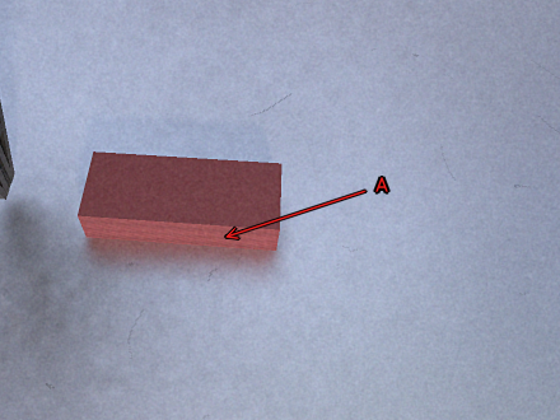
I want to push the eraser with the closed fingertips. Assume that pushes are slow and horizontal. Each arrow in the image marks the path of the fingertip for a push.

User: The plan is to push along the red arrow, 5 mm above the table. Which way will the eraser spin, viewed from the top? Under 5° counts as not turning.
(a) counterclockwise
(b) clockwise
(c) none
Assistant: b
